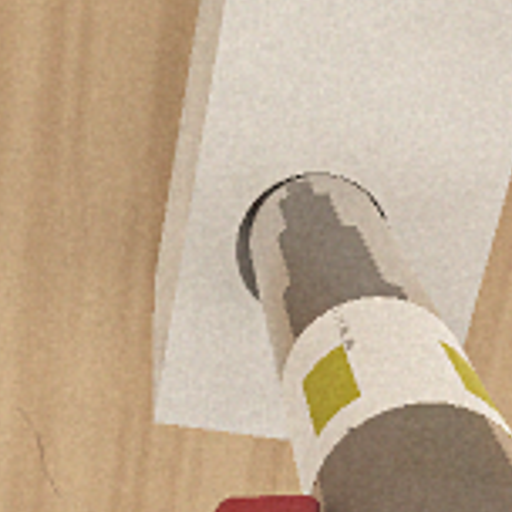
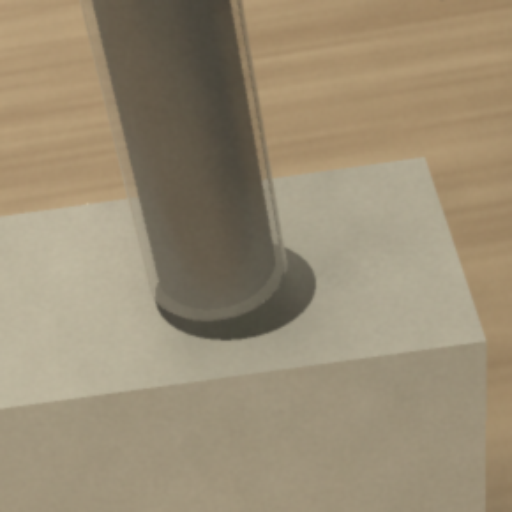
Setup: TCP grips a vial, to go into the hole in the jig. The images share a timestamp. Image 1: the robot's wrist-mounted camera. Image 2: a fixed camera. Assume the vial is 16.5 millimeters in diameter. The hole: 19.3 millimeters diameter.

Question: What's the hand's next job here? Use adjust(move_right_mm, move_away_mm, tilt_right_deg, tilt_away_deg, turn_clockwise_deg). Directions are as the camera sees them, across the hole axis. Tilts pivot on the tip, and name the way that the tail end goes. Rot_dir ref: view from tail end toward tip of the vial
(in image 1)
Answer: adjust(-0.7, 1.6, -1, 3, 0)
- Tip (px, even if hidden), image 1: (316, 239)
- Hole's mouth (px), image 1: (313, 248)
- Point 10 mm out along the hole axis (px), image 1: (322, 278)
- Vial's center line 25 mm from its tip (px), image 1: (342, 305)
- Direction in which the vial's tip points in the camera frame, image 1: [-0.07, -0.40, 0.92]
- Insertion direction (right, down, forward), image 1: [-0.07, -0.45, 0.89]
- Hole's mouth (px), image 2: (235, 288)
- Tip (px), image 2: (219, 280)
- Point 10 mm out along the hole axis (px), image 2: (226, 219)
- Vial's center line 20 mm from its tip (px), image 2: (189, 138)
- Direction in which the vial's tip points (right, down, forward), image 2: [0.17, 0.71, 0.68]
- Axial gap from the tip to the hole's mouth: 0.0017 m
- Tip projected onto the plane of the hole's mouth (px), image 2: (220, 291)
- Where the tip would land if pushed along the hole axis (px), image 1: (314, 235)
